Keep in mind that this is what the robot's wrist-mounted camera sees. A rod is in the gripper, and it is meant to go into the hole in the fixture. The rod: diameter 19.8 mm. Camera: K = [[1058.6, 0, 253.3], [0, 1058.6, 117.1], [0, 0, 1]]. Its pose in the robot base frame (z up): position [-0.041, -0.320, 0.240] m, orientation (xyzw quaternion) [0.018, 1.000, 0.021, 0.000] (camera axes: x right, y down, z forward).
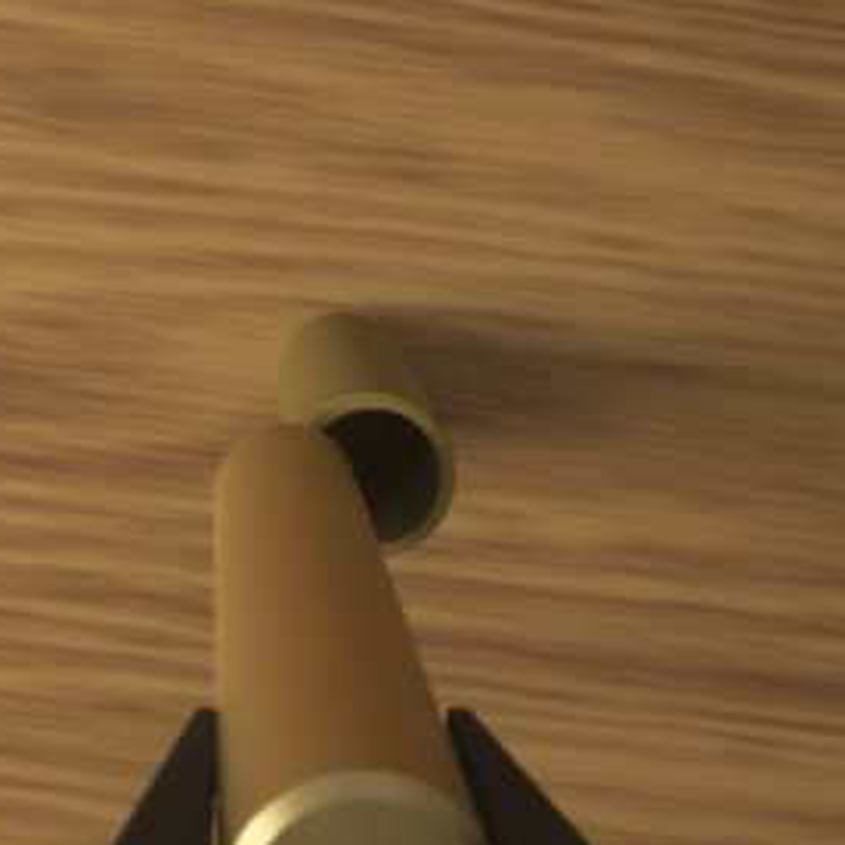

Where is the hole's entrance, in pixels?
(372, 476)

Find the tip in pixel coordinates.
(284, 489)

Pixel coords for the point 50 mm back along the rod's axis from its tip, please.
(321, 694)

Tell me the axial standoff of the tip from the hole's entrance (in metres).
0.0031 m

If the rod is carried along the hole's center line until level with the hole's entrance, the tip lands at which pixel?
(284, 481)

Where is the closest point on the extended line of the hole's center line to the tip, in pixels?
(374, 485)

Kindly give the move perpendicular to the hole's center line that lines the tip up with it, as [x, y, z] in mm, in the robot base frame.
[-12.7, -0.2, 0.0]

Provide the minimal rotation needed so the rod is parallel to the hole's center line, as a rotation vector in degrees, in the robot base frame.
[0, 2, 0]

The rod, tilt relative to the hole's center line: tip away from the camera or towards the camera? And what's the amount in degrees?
0°

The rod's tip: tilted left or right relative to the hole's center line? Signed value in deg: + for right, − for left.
-2

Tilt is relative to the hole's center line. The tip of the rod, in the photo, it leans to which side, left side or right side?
left

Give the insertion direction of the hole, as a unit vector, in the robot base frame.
[0.00, 0.00, -1.00]
